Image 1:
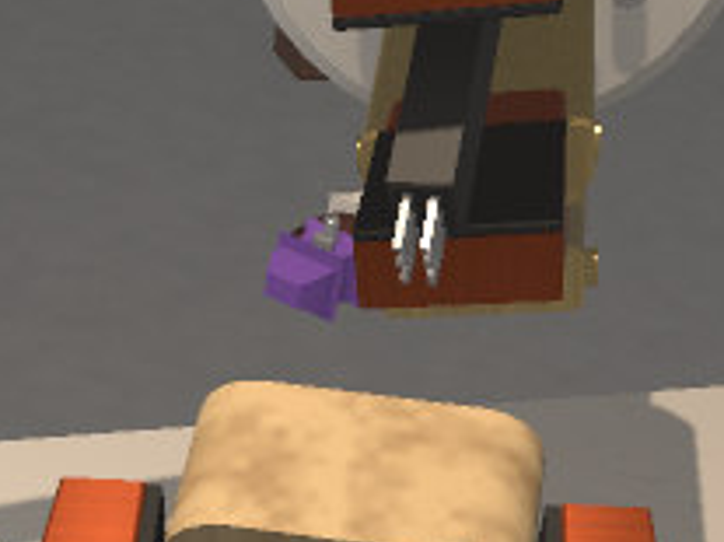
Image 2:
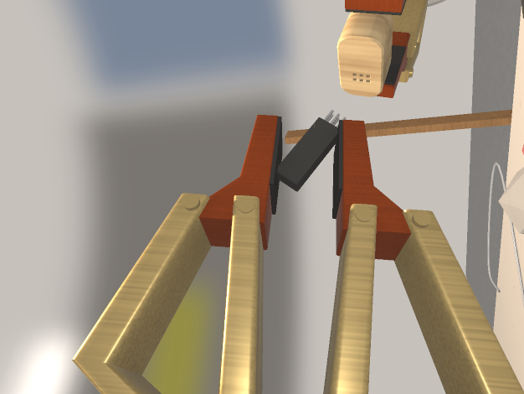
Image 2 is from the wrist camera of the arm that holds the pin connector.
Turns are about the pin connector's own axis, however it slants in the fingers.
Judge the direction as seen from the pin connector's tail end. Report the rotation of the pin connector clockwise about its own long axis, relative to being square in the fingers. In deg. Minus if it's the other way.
-3
